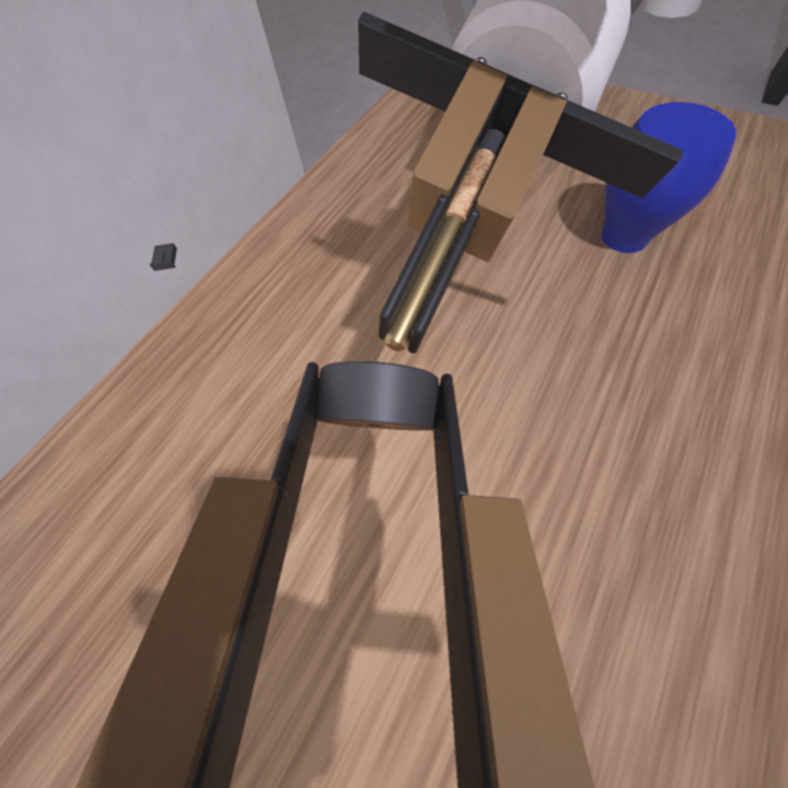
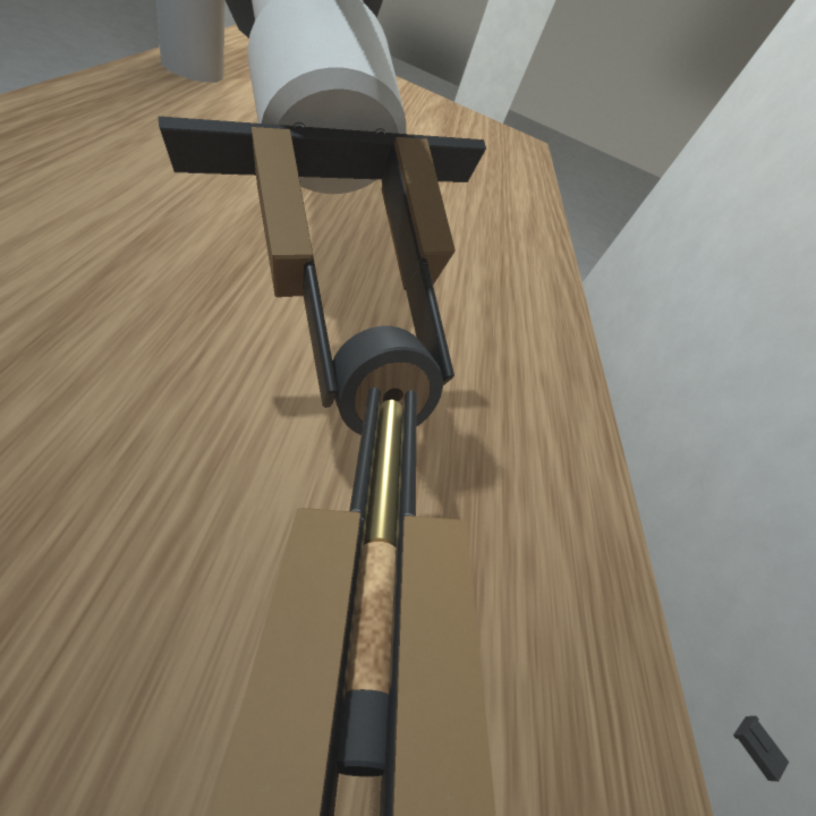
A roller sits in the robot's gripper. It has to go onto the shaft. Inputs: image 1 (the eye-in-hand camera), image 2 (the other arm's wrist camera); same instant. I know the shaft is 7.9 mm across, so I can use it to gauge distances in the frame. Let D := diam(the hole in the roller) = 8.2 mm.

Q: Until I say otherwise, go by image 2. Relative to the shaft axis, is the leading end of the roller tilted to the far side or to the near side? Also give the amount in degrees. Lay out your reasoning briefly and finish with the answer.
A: Leading end at (393,397)
10 mm back along its center line: (385,383)
If it were straight, that would be at (394,381)
The difference has a component of 1.4 px to the far side
At about 2.04 px/mm, that's 1.4 / 2.04 = 0.7 mm
Its tail end leans asin(0.7 / 10) = 4° that way, so its leading end points to the near side
So: near side, 4°

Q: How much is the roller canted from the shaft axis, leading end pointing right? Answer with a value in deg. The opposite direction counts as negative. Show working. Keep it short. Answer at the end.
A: Leading end at (393,397)
10 mm back along its center line: (385,383)
If it were straight, that would be at (394,381)
The difference has a component of 8.9 px left
At about 2.53 px/mm, that's 8.9 / 2.53 = 3.5 mm
Its tail end leans asin(3.5 / 10) = 20° that way, so its leading end points right
So: 20

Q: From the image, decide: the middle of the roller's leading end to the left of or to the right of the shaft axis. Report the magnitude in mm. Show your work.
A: Leading end at (393,397), shaft at (391,406)
Gap along the axis ≈ 9.9 mm
Pushed straight on, it lands at (391,414)
Its miss has a component of 0.8 px right
Scale that way ≈ 2.82 px/mm
Offset = 0.8 / 2.82 = 0.3 mm
So: right, 0.3 mm

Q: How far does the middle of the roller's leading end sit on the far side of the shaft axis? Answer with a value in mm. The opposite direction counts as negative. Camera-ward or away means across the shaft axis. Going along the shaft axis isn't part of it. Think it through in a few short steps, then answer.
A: Image 2: leading end at (393,397), shaft at (391,406)
Image 1: leading end at (379,374), shaft at (393,347)
Let g be the gap along the axis, d the offset away from image 2's camera, and s the offset to the right in image 2
s ≈ 0.3 mm
In image 2 it looks 3.6 mm out along the axis: 0.64 g - 0.77 d = 3.6
In image 1 it looks 10.5 mm out along the axis: 0.95 g + 0.31 d + 0.03 s = 10.5
Solving: g = 9.9 mm, d = 3.5 mm
So: 3.5

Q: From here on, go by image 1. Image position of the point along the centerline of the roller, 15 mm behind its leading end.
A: (376,416)

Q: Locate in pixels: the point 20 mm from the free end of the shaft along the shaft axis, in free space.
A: (368,398)

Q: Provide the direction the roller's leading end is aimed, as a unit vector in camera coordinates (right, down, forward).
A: [0.08, -0.99, 0.14]

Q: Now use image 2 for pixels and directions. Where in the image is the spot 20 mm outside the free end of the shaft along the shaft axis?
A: (394,373)

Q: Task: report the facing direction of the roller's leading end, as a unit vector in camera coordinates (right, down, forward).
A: [0.33, 0.58, -0.74]

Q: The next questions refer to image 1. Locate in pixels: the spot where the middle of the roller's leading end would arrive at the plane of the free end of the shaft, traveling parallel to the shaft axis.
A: (391,350)
